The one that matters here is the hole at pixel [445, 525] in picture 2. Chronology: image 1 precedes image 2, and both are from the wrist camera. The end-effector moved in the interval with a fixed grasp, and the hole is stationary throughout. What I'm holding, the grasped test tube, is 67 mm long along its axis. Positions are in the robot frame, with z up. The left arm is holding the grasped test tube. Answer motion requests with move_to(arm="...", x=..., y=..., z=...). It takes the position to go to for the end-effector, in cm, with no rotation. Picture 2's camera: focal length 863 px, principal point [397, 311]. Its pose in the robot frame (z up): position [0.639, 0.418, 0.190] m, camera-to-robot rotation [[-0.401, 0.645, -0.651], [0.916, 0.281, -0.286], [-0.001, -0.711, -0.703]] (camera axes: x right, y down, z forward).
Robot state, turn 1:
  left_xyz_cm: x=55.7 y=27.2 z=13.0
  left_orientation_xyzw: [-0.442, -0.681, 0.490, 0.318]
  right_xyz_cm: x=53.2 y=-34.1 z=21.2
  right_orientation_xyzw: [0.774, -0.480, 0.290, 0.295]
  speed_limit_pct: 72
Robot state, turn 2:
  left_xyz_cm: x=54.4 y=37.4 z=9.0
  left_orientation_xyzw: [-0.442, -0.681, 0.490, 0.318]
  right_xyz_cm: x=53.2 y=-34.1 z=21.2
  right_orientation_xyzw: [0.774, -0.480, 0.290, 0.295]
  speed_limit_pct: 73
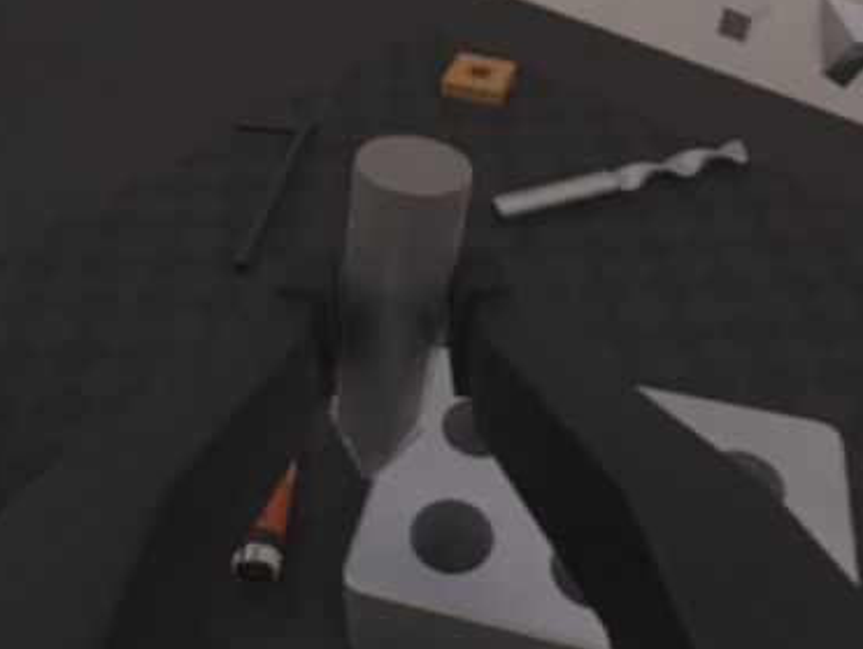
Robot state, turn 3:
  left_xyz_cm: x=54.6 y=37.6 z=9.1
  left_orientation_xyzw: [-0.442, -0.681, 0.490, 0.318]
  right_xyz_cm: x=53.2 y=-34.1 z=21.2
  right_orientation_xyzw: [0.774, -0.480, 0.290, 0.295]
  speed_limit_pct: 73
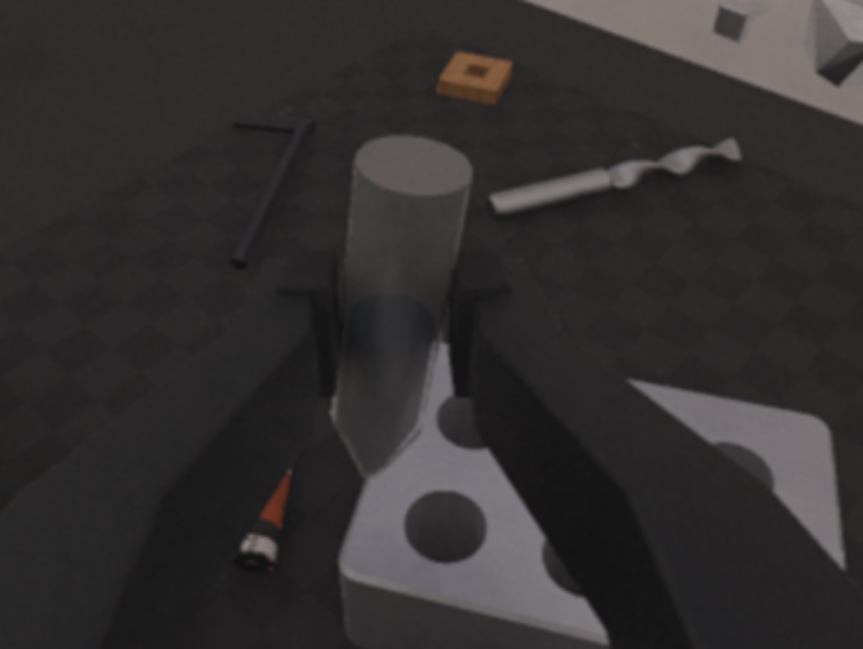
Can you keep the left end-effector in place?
move_to(arm="left", x=54.6, y=37.6, z=9.1)
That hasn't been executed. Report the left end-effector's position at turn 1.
x=55.7 y=27.2 z=13.0
